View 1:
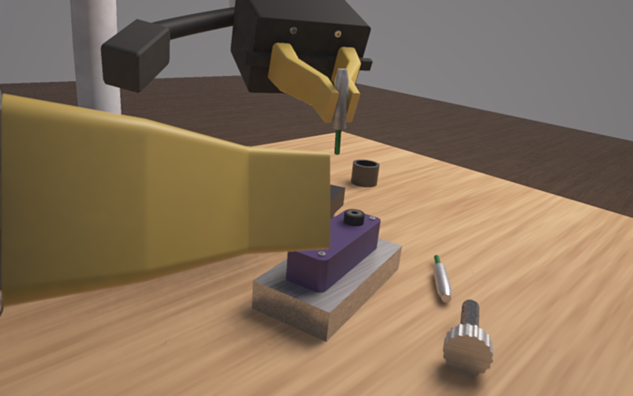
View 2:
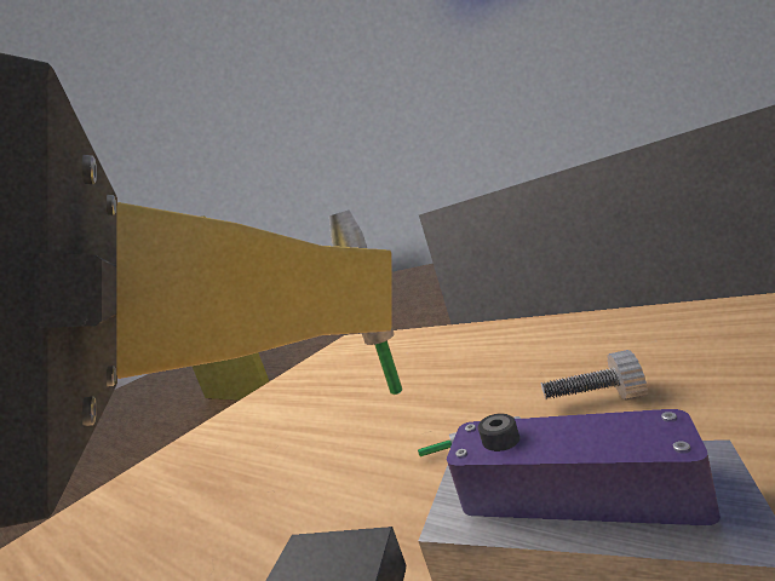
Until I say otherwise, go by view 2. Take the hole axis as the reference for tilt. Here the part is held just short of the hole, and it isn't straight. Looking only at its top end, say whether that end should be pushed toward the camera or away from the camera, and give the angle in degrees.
Away from the camera, 2°
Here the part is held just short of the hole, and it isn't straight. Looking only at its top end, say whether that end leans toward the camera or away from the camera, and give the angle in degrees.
Toward the camera, 2°
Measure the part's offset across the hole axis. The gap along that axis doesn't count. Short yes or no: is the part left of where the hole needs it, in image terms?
Yes
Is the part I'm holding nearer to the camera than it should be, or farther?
It's nearer than it should be.
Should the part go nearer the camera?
No
